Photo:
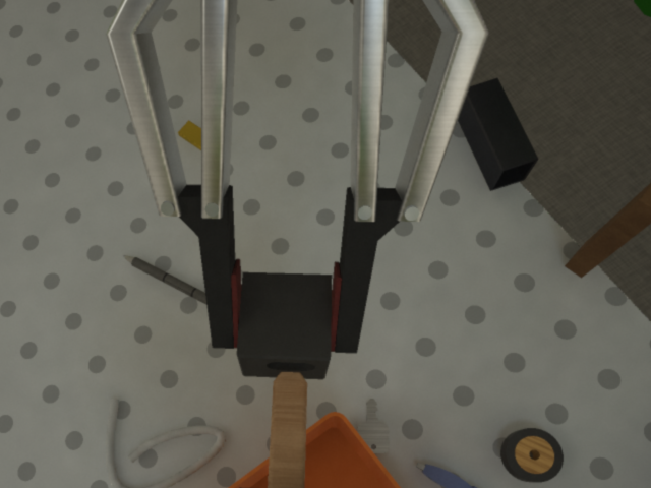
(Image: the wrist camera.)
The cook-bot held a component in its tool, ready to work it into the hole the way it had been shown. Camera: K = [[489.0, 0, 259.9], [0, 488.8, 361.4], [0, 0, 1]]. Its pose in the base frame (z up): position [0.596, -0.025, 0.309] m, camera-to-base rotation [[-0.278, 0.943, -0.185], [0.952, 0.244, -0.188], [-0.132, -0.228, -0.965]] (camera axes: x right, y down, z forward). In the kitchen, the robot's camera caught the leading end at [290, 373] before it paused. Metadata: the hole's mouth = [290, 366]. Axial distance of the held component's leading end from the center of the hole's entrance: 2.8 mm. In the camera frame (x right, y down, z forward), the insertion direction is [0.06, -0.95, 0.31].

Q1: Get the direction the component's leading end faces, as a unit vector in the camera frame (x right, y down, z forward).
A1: [0.06, -0.95, 0.31]

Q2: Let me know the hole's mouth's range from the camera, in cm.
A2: 19.8 cm

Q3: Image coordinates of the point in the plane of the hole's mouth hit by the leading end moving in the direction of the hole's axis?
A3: [290, 366]

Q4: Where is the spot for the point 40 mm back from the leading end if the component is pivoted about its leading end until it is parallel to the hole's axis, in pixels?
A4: [286, 474]

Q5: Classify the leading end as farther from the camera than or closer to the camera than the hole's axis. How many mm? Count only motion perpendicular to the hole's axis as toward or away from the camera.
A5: 0 mm

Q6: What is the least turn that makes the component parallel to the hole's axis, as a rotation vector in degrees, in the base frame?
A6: [0, 0, 0]

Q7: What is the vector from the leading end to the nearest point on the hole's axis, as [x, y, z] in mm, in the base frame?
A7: [0.0, 0.0, 0.0]

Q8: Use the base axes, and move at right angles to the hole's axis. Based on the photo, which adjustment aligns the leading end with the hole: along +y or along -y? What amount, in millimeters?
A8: 0 mm
